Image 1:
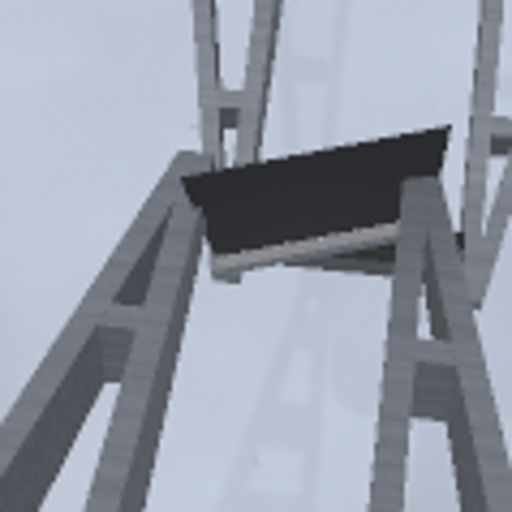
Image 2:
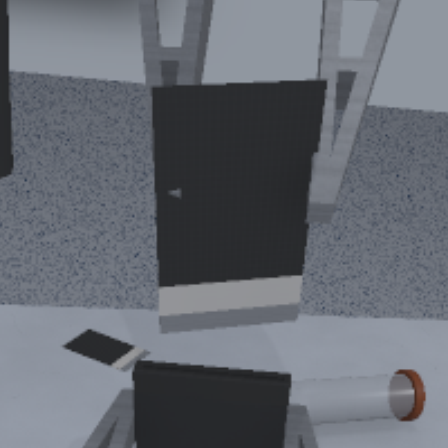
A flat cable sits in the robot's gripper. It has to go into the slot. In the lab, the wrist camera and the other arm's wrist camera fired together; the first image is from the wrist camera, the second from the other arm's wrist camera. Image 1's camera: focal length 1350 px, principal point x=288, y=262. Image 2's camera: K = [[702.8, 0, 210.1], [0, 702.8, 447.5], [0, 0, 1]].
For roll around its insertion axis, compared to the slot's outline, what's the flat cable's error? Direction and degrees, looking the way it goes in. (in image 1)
Counterclockwise 18°
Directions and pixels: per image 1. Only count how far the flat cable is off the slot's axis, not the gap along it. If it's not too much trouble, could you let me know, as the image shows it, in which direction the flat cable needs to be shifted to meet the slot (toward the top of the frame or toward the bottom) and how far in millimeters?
Toward the top of the frame, 3.4 mm
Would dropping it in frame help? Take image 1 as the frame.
No
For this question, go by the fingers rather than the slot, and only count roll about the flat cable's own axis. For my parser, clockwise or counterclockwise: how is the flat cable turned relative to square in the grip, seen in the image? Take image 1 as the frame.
counterclockwise
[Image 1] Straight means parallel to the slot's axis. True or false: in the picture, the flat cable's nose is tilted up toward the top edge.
False
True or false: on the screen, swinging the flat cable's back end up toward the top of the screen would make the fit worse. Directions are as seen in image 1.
True
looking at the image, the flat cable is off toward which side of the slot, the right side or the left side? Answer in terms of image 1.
the left side
